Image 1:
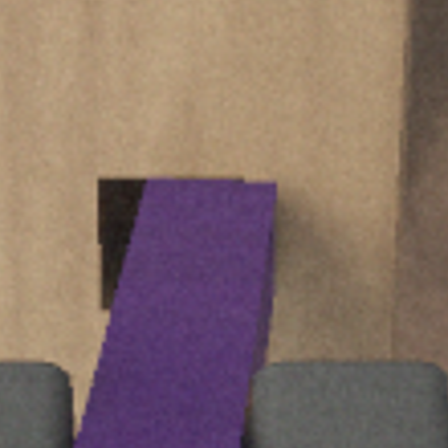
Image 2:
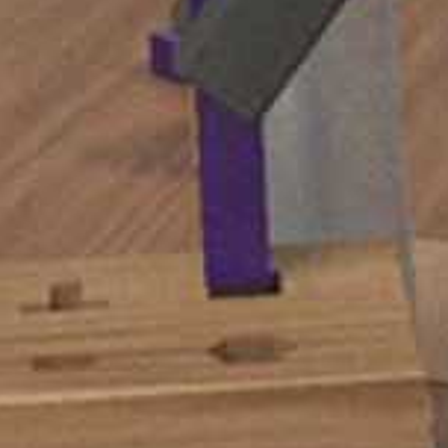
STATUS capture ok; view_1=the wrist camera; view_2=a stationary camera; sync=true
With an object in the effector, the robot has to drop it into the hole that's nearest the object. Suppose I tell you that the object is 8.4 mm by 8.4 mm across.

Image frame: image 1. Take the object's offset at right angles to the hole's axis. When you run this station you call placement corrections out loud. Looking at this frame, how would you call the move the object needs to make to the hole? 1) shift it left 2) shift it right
1

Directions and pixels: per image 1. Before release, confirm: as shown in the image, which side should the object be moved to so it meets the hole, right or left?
Left

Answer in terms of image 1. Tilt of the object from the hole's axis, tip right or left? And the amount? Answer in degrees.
Right, 5 deg

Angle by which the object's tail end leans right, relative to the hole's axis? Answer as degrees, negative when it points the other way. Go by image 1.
-5

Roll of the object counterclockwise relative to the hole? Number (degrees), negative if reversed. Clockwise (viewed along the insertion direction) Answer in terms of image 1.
0

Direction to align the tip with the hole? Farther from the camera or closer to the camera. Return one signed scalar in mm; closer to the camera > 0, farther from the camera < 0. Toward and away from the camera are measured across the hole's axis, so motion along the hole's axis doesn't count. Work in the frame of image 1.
-1

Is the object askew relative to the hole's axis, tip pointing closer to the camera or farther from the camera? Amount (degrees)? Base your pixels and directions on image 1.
0 deg

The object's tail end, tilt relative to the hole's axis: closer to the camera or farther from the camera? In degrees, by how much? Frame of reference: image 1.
0 deg
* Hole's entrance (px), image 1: (170, 245)
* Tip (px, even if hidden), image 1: (211, 236)
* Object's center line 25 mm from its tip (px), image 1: (178, 408)
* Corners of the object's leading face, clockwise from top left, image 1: (154, 181), (270, 185), (268, 290), (154, 286)
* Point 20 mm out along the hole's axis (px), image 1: (171, 377)
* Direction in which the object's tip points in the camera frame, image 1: [0.09, -0.42, 0.90]
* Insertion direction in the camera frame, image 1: [0.00, -0.42, 0.91]
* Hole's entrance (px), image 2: (244, 284)
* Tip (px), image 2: (236, 274)
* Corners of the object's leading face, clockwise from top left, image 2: (206, 264), (264, 260), (267, 285), (208, 288)
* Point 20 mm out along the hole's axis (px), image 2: (235, 135)
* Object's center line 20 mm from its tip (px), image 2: (229, 130)
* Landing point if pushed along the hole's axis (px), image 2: (237, 278)
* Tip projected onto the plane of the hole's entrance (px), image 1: (211, 233)

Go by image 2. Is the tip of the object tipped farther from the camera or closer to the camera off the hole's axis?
Farther

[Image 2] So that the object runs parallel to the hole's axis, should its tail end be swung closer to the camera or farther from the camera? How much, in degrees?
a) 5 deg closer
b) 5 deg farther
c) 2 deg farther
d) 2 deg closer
b
